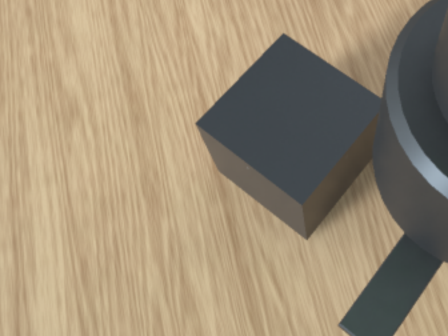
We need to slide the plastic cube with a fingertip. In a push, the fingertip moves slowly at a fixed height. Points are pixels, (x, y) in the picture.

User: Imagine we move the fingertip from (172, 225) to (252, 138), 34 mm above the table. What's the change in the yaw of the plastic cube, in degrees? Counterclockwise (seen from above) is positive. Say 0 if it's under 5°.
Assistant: -9
